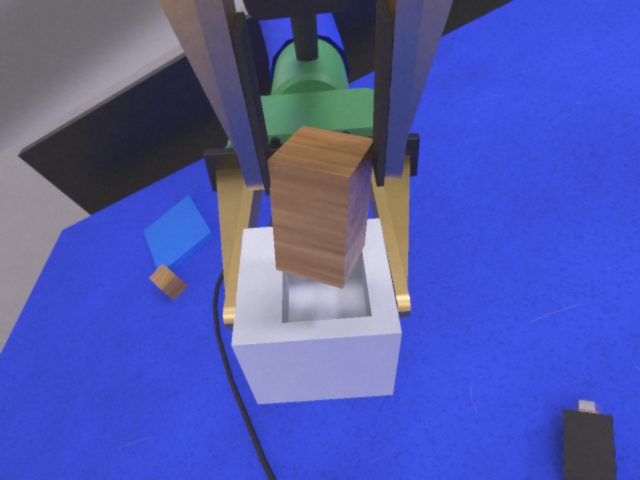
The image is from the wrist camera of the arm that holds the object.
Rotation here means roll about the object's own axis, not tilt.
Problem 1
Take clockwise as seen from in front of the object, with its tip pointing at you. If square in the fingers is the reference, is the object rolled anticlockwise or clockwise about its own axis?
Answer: Anticlockwise
